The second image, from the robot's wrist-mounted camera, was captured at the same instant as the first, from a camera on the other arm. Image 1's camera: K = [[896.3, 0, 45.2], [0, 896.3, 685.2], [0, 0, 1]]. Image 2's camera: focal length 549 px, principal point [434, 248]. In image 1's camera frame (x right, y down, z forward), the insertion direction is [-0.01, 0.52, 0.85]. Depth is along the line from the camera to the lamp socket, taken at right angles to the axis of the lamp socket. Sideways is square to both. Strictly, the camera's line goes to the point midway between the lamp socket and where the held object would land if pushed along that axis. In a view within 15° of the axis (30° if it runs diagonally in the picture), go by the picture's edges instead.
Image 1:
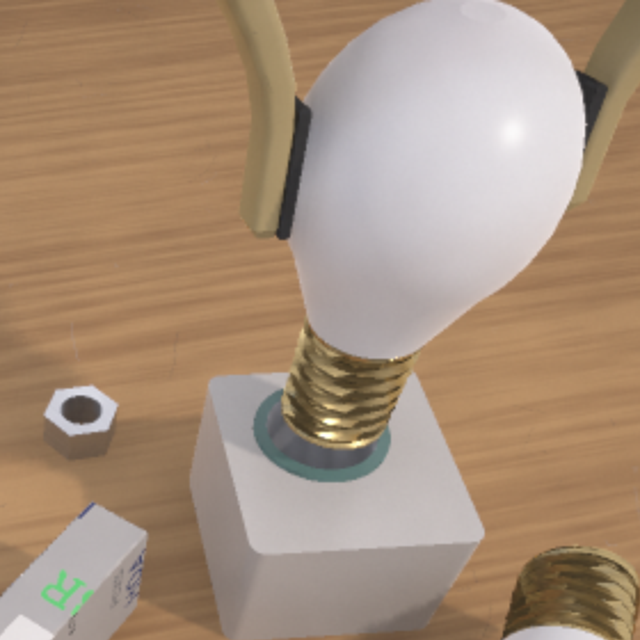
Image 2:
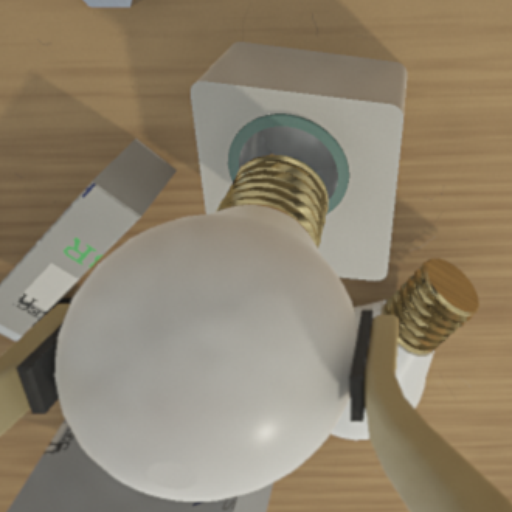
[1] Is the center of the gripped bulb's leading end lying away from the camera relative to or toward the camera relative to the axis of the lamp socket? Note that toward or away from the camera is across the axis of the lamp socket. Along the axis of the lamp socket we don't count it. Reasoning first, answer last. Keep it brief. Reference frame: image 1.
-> Image 1: leading end at [332, 414], lamp socket at [322, 429]
Image 2: leading end at [282, 195], lamp socket at [288, 172]
Let g be the gap along the axis, d the offset away from image 1's camera, and s the offset to the right in image 1
s ≈ 1.1 mm
In image 1 it looks 3.9 mm out along the axis: 0.76 g + 0.65 d = 3.9
In image 2 it looks 6.5 mm out along the axis: 0.52 g - 0.85 d + 0.1 s = 6.5
Solving: g = 7.6 mm, d = -2.9 mm
So: toward
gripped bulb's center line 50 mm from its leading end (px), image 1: [409, 208]
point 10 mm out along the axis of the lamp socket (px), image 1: [333, 397]
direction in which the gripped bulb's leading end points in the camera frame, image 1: [-0.02, 0.52, 0.85]
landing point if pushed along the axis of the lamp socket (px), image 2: [287, 181]
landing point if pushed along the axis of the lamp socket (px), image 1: [323, 438]
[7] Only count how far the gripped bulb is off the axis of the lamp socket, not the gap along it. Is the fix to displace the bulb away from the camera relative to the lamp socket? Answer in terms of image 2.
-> No
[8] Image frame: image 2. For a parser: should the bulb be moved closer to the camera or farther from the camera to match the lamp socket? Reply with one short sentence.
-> It should be moved closer to the camera.
